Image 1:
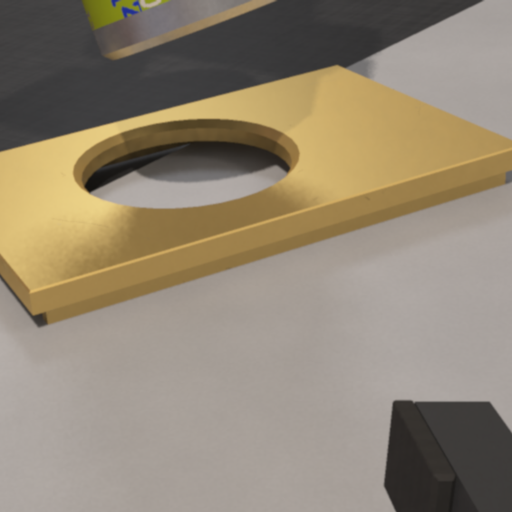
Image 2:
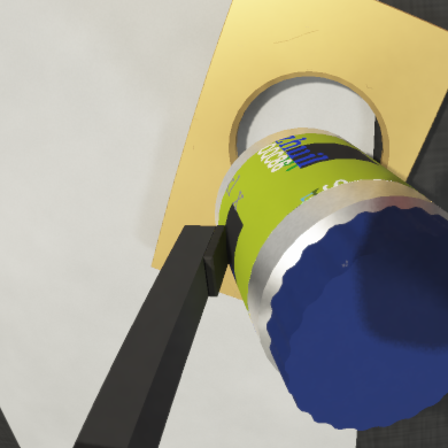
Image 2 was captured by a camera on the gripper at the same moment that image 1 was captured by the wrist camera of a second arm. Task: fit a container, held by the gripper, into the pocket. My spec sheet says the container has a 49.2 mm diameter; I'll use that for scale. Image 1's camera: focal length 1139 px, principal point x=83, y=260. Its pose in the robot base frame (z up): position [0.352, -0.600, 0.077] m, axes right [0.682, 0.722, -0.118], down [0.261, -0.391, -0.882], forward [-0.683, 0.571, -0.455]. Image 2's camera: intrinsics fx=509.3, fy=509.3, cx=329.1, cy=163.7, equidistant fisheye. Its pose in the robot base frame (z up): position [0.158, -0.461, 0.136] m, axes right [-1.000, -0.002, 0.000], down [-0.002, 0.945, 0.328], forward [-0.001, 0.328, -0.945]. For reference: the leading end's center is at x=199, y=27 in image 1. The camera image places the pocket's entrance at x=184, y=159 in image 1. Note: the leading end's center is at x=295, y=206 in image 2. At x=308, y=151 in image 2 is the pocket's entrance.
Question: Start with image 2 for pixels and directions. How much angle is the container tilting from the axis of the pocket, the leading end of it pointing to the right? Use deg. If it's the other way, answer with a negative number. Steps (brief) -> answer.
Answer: Leading end at x=295, y=206
50 mm back along its center line: x=366, y=296
If it were straight, that would be at x=281, y=302
The difference has a component of 83.8 px to the right
At about 4.73 px/mm, that's 83.8 / 4.73 = 17.7 mm
Its rear end leans asin(17.7 / 50) = 21° that way, so its leading end points to the left
Answer: -21

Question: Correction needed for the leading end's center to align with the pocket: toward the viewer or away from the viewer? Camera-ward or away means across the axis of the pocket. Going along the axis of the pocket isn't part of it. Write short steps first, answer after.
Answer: Image 2: leading end at x=295, y=206, pocket at x=308, y=151
Image 1: leading end at x=199, y=27, pocket at x=184, y=159
Let g be the gap along the axis, d the offset away from image 2's camera, and s the offset to the right in image 2
s ≈ -1.6 mm
In image 2 it looks 16.5 mm out along the axis: 0.31 g + 0.95 d + 0.01 s = 16.5
In image 1 it looks 31.5 mm out along the axis: 0.92 g + 0.23 d + 0.3 s = 31.5
Solving: g = 33.1 mm, d = 6.6 mm
Answer: toward
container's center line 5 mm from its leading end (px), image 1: x=193, y=7
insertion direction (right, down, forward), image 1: [0.12, 0.88, 0.46]
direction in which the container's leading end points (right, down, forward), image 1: [0.35, 0.92, 0.18]
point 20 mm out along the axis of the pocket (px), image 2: x=306, y=171
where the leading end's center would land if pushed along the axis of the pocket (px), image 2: x=301, y=169
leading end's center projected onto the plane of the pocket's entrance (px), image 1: x=209, y=153

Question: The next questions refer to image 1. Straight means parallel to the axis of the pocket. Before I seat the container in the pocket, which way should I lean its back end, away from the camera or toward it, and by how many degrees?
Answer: Toward the camera, by 15 degrees.

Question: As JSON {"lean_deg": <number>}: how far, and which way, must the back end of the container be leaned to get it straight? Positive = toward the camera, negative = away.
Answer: {"lean_deg": 15}

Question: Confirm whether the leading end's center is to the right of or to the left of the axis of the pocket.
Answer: right

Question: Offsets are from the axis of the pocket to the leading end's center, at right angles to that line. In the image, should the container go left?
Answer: Yes
